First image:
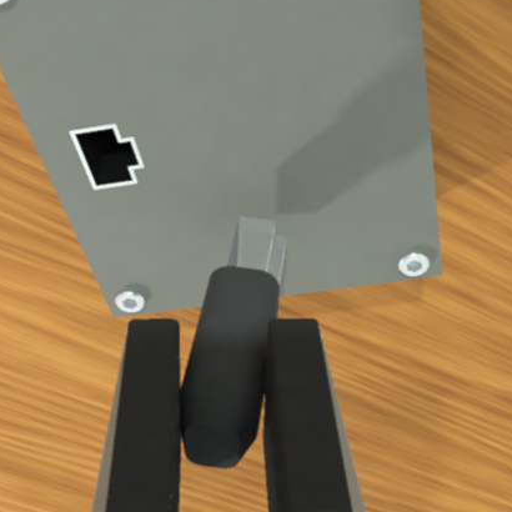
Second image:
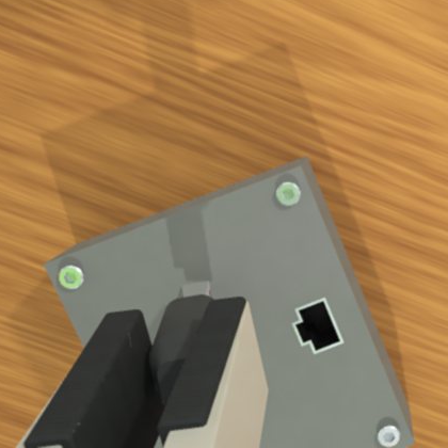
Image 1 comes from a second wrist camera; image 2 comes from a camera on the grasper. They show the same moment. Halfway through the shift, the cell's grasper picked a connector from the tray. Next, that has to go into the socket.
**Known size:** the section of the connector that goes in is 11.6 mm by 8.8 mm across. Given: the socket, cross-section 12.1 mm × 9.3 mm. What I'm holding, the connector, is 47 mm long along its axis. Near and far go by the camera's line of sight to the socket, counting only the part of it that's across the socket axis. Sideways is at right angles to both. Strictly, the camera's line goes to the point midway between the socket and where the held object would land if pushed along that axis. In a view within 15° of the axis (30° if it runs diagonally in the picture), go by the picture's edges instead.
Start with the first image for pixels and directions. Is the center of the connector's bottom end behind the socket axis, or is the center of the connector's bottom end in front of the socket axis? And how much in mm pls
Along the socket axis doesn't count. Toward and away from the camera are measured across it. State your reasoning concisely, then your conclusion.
The first image: tip at (256, 241), socket at (104, 157)
The second image: tip at (199, 304), socket at (319, 325)
Let g be the gap along the axis, d the offset away from the first image's camera, and s the offset to the right in the first image
s ≈ 29.2 mm
In the first image it looks 8.6 mm out along the axis: 0.63 g + 0.77 d - 0.11 s = 8.6
In the second image it looks -1.1 mm out along the axis: 0.33 g - 0.93 d + 0.18 s = -1.1
Solving: g = 7.3 mm, d = 9.4 mm
Final answer: behind, 9.4 mm

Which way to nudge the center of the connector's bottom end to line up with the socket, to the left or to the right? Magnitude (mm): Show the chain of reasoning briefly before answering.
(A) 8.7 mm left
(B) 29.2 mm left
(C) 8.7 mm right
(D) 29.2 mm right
Tip at (256, 241), socket at (104, 157)
Gap along the axis ≈ 7.3 mm
Pushed straight in, it lands at (256, 215)
Its miss has a component of 157.9 px to the right
Scale that way ≈ 5.4 px/mm
Offset = 157.9 / 5.4 = 29.2 mm
Final answer: B

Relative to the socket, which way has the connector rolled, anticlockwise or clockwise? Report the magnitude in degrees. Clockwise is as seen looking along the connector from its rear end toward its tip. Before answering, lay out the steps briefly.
Across its tip, its midline runs from (232, 238) to (279, 244)
Matched to the socket, that would run from (233, 243) to (279, 240)
So it's rolled about 14° clockwise
Final answer: clockwise, 14°

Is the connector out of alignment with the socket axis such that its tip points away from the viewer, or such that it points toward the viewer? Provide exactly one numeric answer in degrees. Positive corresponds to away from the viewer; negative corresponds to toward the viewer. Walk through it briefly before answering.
If it were straight, the connector would be seen about 43° from end-on
It's seen about 41° from end-on
Its rear end leans 43 - 41 = 2° toward the viewer, so its tip points away from the viewer
Final answer: 2

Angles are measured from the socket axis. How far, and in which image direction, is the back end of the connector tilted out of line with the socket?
7° to the left

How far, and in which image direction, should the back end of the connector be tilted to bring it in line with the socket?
7° to the right
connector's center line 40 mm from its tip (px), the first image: (220, 408)
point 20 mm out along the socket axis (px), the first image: (88, 231)
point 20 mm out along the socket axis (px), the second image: (315, 353)
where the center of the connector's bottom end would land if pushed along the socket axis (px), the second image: (205, 296)

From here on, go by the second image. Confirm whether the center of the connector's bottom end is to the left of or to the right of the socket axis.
left
